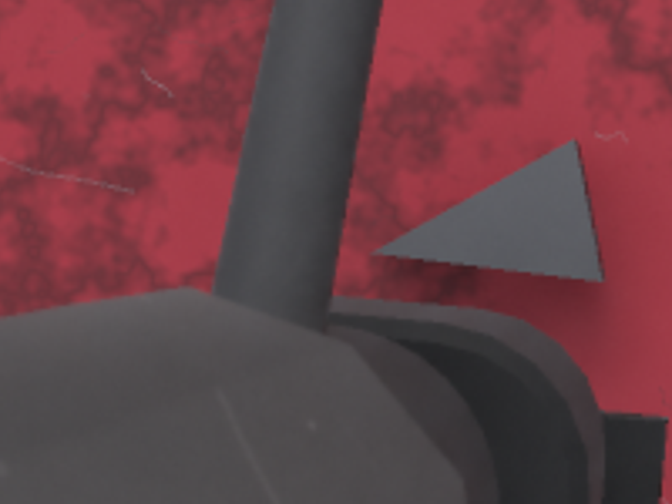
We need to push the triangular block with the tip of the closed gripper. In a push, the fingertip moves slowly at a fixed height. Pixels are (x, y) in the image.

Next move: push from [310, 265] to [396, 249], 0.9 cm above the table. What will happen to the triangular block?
It slides along with almost no turn.
